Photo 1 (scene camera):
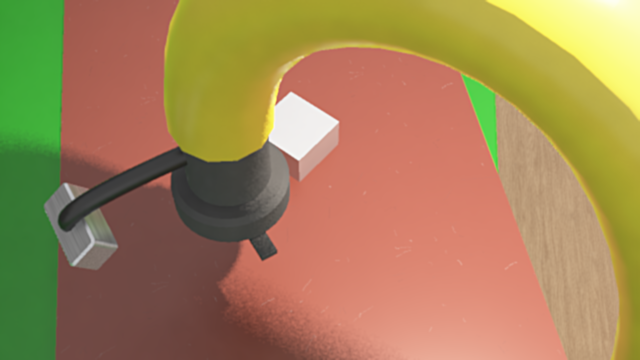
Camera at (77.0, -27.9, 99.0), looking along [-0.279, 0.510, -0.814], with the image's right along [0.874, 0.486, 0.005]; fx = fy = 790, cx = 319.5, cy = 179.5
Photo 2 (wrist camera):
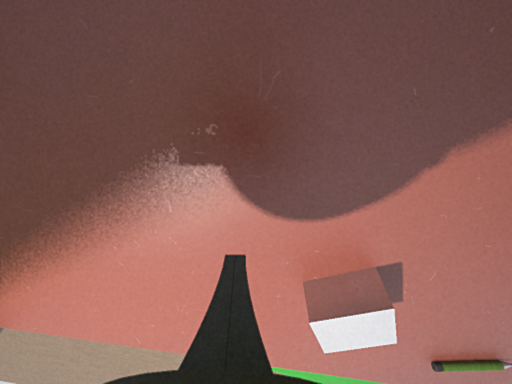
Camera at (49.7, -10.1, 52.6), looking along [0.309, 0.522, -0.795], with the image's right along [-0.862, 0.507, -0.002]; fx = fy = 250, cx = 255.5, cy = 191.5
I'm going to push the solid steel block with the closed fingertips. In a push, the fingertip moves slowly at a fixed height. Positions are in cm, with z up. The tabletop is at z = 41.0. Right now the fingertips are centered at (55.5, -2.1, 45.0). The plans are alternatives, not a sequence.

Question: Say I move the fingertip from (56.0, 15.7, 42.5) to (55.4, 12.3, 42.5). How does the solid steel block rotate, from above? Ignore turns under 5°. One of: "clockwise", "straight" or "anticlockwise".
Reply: clockwise

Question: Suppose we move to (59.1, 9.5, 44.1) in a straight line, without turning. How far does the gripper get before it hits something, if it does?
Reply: All the way

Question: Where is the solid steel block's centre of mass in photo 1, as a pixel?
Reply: (295, 136)

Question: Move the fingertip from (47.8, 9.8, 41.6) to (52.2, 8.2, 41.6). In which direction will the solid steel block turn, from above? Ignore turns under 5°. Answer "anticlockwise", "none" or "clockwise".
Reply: anticlockwise

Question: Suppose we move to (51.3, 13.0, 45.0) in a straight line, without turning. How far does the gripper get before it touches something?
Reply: All the way

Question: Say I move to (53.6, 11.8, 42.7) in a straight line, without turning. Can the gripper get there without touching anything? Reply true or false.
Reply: false

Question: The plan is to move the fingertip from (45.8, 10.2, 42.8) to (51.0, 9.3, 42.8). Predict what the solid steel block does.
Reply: It slides, and turns counterclockwise by about 10° (seen from above).

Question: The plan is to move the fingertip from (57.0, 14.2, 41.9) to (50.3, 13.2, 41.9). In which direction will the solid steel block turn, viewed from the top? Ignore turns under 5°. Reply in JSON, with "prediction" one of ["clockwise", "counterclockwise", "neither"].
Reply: {"prediction": "counterclockwise"}

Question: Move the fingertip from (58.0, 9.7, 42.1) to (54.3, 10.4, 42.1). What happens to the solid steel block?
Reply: It slides along with almost no turn.

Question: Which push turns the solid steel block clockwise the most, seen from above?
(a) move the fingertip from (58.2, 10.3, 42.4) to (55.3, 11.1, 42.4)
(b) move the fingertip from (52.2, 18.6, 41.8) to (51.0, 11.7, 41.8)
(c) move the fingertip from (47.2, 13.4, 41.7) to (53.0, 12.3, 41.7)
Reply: (c)

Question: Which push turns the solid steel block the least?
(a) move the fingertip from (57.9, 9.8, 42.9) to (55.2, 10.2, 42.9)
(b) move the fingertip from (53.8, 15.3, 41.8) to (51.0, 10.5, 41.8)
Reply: (a)

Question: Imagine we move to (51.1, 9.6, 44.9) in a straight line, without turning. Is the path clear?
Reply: Yes
